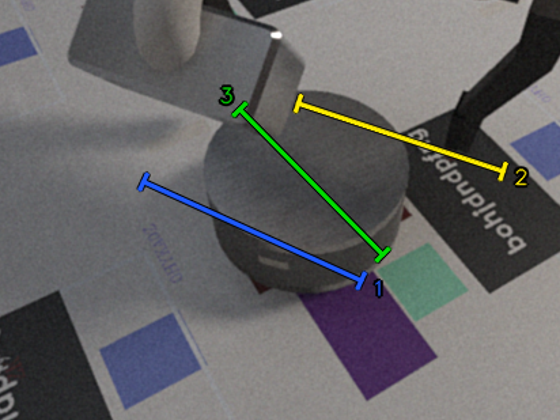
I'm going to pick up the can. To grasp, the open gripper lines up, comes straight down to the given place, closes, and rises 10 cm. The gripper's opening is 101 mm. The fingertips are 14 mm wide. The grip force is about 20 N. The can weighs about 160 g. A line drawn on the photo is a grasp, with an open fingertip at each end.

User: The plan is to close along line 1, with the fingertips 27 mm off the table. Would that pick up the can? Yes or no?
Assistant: No
